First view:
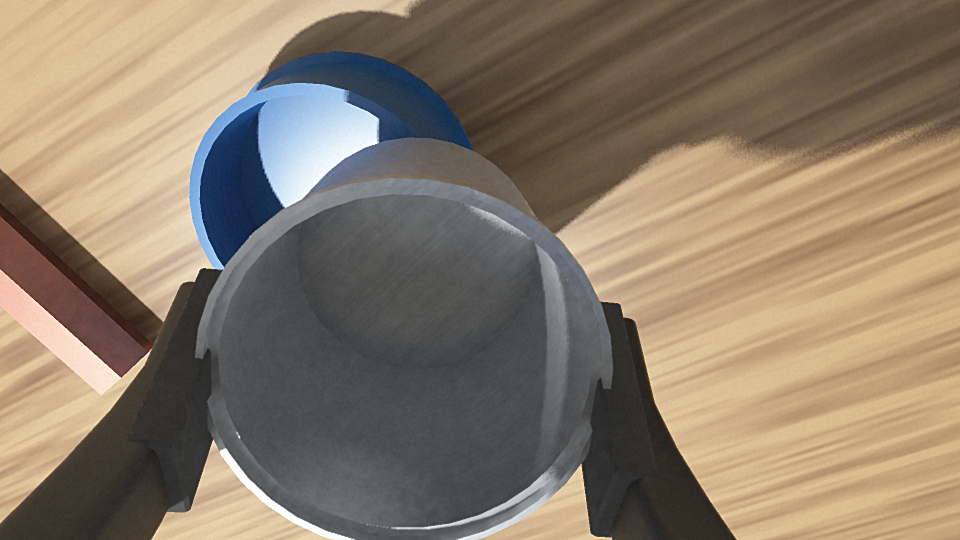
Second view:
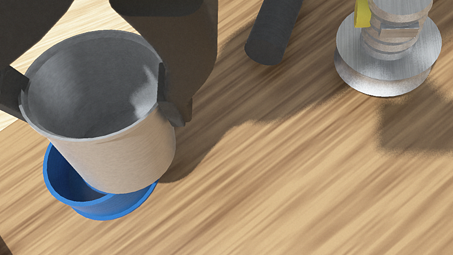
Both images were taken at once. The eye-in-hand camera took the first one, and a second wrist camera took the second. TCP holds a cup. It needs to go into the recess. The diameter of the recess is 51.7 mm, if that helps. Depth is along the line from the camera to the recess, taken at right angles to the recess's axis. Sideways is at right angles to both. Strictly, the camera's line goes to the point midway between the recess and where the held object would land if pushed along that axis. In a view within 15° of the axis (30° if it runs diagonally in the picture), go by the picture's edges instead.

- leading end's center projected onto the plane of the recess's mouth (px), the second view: [132, 153]
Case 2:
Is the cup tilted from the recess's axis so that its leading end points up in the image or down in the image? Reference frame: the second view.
down
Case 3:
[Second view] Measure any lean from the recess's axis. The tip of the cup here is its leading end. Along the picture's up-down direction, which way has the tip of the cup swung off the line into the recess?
Downward
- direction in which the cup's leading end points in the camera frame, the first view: [-0.05, -0.34, 0.94]
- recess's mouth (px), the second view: [92, 152]
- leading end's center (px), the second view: [126, 148]
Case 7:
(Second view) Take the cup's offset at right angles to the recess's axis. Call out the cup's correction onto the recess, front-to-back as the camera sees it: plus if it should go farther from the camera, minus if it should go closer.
+18.5 mm
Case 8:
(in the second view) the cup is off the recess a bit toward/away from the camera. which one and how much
toward, 18.5 mm
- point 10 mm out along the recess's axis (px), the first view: [302, 240]
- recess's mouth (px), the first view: [319, 220]
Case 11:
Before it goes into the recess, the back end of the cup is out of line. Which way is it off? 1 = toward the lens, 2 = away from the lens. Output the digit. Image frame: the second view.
1
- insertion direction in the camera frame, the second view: [0.18, 0.45, 0.87]
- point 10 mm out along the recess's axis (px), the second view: [82, 145]
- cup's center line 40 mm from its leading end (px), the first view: [409, 349]
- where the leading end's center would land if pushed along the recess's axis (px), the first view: [424, 246]
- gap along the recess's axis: 6.8 mm
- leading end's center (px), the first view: [417, 260]
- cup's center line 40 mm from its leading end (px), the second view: [103, 96]
